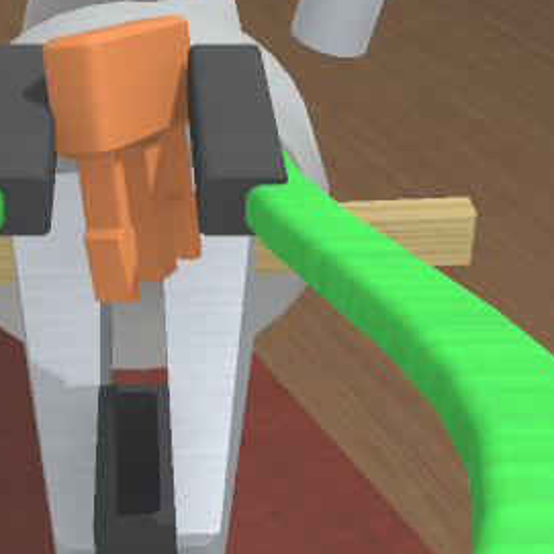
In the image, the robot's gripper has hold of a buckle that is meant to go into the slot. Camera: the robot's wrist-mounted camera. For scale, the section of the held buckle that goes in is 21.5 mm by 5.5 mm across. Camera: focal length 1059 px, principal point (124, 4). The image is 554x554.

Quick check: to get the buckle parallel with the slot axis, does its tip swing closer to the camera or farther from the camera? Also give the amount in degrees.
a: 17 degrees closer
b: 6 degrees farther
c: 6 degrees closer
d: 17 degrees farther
d
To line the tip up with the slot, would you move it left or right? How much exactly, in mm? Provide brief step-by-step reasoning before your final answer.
Tip at (151, 276), slot at (134, 448)
Gap along the axis ≈ 26.7 mm
Pushed straight in, it lands at (159, 444)
Its miss has a component of 25.7 px right
Scale that way ≈ 7.35 px/mm
Offset = 25.7 / 7.35 = 3.5 mm
Final answer: left, 3.5 mm
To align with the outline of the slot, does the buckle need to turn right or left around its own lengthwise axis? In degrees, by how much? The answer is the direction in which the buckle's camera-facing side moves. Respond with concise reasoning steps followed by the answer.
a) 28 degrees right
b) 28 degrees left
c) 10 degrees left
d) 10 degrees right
Across its tip, its midline runs from (133, 276) to (170, 277)
Matched to the slot, that would run from (130, 279) to (172, 274)
So it's rolled about 28° left
Final answer: a
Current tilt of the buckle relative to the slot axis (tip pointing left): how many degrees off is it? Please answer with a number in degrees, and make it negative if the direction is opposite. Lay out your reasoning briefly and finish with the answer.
Tip at (151, 276)
30 mm back along its center line: (120, 45)
If it were straight, that would be at (141, 60)
The difference has a component of 19.3 px left
At about 8.14 px/mm, that's 19.3 / 8.14 = 2.4 mm
Its tail end leans asin(2.4 / 30) = 5° that way, so its tip points right
Final answer: -5
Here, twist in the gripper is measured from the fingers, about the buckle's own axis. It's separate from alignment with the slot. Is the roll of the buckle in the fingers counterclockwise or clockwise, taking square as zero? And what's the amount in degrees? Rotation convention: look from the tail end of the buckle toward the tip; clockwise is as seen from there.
clockwise, 30 degrees
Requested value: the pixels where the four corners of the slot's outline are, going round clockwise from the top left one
(110, 393), (156, 391), (161, 513), (107, 515)
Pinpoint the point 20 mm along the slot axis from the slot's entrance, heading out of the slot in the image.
(126, 324)
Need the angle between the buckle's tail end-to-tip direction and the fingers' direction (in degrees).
117 degrees
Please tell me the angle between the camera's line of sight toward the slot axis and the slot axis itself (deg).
48 degrees
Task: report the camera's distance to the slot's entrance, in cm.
15.6 cm
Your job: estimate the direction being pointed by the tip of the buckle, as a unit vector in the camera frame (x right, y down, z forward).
[0.13, 0.99, 0.04]
